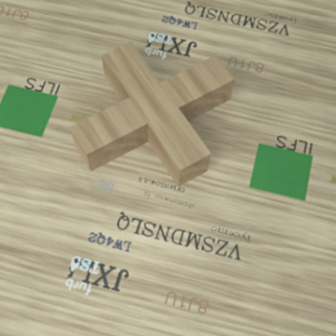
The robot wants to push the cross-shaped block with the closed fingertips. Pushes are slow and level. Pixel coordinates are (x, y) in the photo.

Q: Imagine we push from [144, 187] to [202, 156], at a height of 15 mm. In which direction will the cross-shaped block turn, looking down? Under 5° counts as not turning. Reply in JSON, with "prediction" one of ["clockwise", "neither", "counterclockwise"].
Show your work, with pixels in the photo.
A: In the photo, it goes mostly right.
The center of mass is at [154, 112].
The push's line passes below the center of mass.
Pushing right, below the center of mass, turns it counterclockwise.
Answer: {"prediction": "counterclockwise"}
